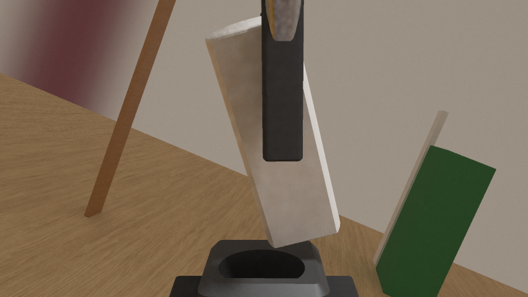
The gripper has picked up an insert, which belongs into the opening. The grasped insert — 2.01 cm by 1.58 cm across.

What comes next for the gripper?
Swing the insert's rear end 14 degrees right and 16 degrees farther from the camera, pivoting on its tip. Move the insert 11 mm left and 8 mm closer to the camera. Then guide it straight in.
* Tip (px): [303, 229]
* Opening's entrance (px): [261, 266]
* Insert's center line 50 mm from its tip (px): [254, 49]
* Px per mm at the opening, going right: 3.9
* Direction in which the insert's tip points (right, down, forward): [0.25, 0.88, 0.40]
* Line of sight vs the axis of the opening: 66 degrees
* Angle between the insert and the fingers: 20 degrees
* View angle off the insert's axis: 55 degrees
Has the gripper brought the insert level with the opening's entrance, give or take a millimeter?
No
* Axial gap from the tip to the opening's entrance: 7 mm
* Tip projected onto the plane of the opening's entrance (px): [302, 254]
